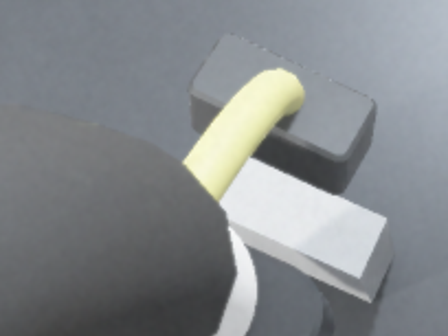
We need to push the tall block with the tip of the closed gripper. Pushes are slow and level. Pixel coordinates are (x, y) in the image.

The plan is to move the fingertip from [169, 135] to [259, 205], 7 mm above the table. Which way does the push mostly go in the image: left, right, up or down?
right

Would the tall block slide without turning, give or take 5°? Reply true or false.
true
